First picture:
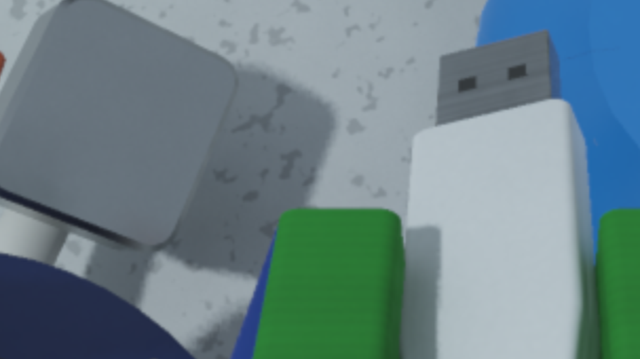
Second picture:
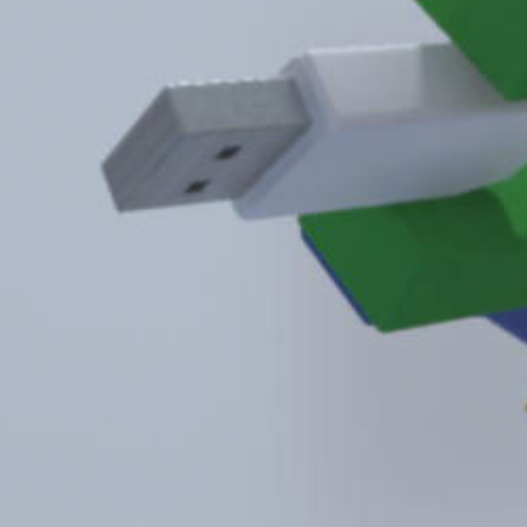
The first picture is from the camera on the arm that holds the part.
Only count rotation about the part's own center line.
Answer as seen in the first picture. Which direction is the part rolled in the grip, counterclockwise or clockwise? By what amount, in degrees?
counterclockwise, 18°

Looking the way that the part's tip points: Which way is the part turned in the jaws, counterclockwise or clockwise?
counterclockwise
